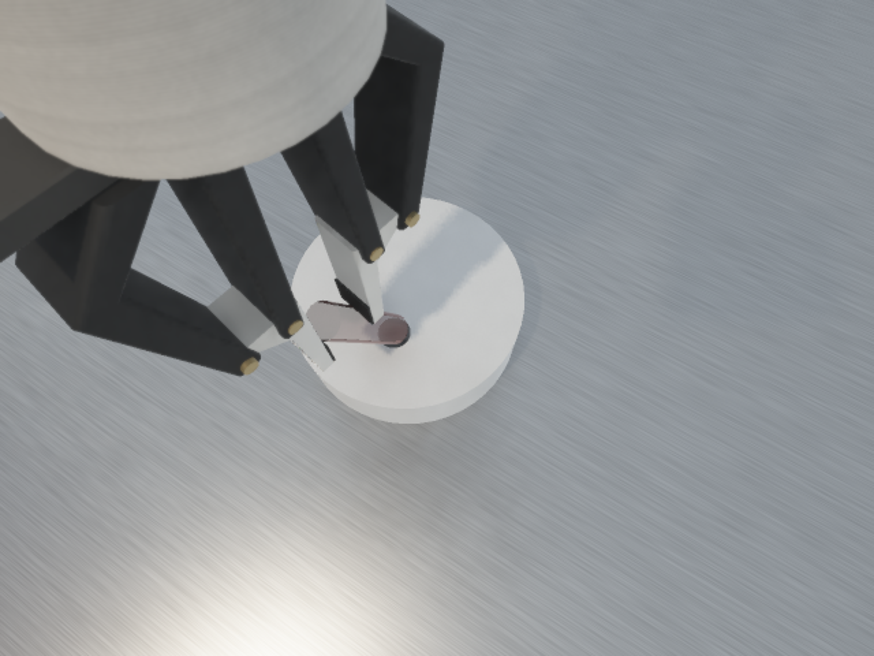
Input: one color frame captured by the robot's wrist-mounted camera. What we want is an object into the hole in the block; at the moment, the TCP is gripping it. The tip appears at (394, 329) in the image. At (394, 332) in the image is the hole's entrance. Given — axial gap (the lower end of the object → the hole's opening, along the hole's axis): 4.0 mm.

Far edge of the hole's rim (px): (390, 318)
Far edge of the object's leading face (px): (390, 316)
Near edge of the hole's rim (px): (397, 347)
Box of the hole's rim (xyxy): [377, 317, 410, 348]
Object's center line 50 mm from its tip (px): (338, 322)
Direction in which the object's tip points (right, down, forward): [0.32, 0.05, 0.95]
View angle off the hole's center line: 22.9°
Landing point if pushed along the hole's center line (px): (395, 332)
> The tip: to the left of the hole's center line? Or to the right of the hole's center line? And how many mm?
0 mm
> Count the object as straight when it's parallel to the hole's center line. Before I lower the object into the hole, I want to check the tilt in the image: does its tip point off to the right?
Yes
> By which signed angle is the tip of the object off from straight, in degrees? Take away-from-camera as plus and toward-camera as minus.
+15.0°
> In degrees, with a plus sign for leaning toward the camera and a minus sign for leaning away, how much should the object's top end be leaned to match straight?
-15.0°
